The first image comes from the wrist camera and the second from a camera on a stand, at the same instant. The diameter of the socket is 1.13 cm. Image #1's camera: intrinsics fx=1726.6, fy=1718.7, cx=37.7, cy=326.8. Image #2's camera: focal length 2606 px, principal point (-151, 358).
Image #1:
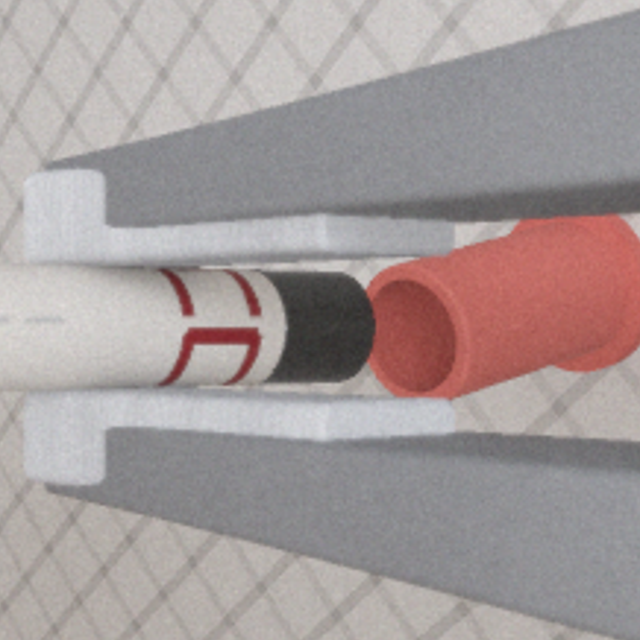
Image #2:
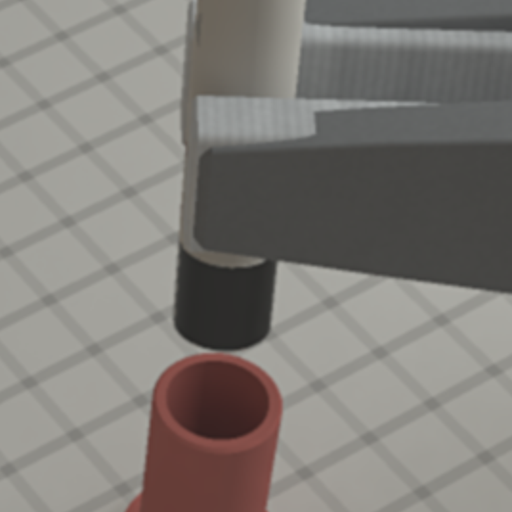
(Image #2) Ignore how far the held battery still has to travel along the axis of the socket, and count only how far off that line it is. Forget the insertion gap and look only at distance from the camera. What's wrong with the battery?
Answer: Too far from the camera.
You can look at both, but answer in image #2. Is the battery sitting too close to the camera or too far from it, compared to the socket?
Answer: Too far
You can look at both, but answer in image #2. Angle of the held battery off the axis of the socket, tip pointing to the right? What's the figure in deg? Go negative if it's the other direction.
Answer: 2
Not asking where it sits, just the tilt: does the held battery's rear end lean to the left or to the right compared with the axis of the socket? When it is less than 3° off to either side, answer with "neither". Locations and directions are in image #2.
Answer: neither
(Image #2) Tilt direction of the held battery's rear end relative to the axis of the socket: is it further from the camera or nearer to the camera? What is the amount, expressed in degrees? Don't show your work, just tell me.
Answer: further, 11°
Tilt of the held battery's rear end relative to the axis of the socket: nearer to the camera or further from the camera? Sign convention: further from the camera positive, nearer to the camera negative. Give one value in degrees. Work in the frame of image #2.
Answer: 11
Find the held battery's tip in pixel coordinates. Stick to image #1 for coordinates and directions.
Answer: (337, 327)
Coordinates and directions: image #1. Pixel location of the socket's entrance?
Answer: (410, 336)
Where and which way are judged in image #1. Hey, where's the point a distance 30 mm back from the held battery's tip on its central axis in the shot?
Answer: (80, 327)
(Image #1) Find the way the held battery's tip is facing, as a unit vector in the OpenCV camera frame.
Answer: [0.82, 0.00, 0.57]
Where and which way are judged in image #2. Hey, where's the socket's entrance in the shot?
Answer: (217, 399)
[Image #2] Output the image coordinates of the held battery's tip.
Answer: (221, 324)
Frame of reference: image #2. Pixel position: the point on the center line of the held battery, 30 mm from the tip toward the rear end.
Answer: (243, 84)
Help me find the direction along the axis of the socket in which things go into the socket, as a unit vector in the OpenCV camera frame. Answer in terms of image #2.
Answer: [0.02, 0.65, 0.76]
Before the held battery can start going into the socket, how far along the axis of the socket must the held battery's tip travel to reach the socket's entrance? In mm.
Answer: 9 mm
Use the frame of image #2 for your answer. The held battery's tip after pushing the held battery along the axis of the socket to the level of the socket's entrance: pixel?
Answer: (214, 380)
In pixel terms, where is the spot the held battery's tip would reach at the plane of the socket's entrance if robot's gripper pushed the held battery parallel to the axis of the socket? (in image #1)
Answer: (403, 308)
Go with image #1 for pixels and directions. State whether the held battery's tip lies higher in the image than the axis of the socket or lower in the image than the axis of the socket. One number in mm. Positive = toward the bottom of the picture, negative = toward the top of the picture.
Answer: -3
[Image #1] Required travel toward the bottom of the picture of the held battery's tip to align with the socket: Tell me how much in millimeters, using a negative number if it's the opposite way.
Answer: 3
